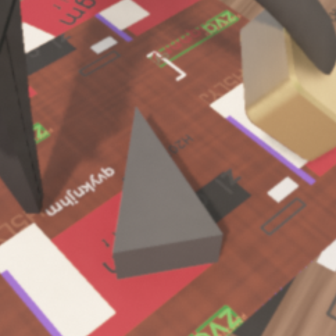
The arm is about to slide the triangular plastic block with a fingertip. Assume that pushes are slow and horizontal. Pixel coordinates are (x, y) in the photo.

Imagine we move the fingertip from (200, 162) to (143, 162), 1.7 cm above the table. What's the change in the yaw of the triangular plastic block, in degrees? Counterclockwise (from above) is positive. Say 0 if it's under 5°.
24
